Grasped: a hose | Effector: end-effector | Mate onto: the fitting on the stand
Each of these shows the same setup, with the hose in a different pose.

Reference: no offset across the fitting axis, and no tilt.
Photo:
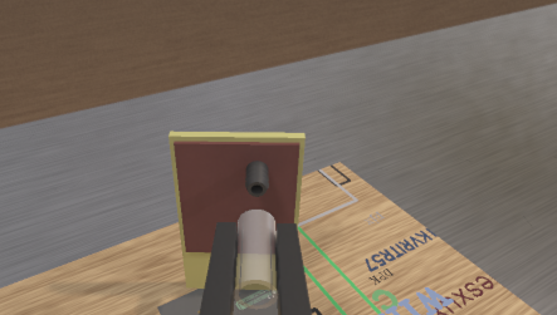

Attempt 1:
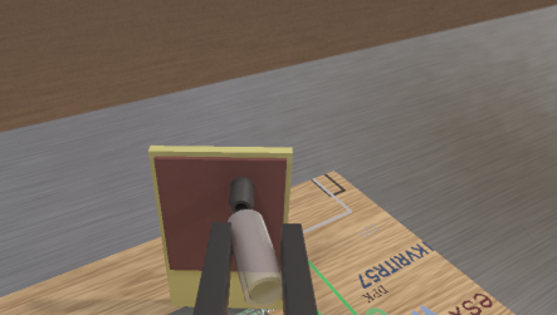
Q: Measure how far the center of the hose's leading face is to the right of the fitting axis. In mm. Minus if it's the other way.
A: 2

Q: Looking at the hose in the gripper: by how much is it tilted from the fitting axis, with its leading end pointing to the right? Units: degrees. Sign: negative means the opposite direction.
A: -14

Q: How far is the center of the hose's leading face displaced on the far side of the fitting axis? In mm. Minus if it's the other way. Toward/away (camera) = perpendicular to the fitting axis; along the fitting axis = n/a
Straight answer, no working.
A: 0

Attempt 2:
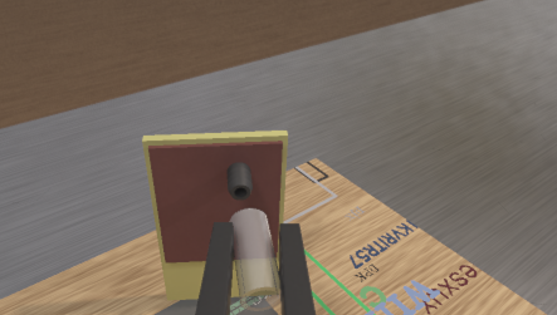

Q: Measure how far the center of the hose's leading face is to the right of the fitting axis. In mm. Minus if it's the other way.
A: 2

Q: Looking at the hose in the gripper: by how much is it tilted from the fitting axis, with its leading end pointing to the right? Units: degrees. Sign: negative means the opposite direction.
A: -4

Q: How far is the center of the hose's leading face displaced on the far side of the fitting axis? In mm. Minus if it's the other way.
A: 5

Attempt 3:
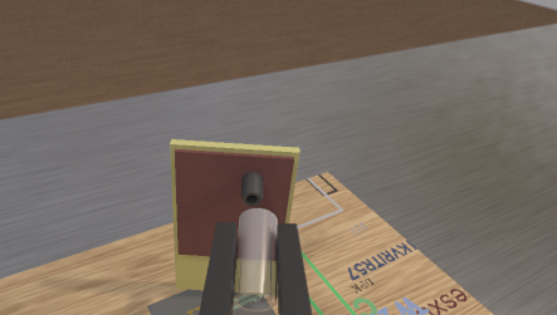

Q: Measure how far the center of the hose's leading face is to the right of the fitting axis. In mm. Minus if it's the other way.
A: 3

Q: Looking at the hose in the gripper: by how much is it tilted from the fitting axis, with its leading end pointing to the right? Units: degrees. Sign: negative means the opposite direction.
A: 2

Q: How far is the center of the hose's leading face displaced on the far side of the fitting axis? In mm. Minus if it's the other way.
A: -12

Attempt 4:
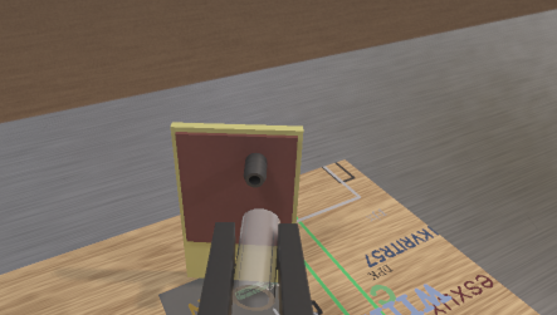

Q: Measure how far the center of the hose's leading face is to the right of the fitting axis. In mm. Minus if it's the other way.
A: 4

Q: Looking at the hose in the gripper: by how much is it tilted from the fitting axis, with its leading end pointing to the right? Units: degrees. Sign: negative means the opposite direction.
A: 2

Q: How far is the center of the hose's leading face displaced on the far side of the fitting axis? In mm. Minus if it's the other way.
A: 0

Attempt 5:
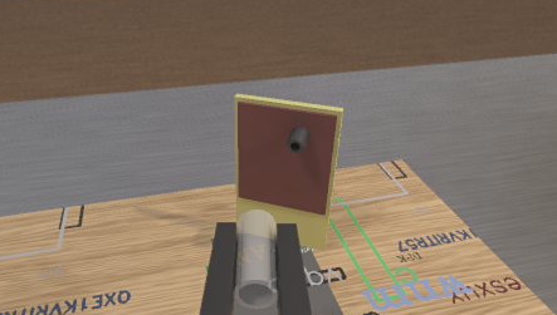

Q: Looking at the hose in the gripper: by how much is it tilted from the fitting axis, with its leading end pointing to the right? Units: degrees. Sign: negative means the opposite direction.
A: -16

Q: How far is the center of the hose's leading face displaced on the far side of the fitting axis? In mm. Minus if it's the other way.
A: -7
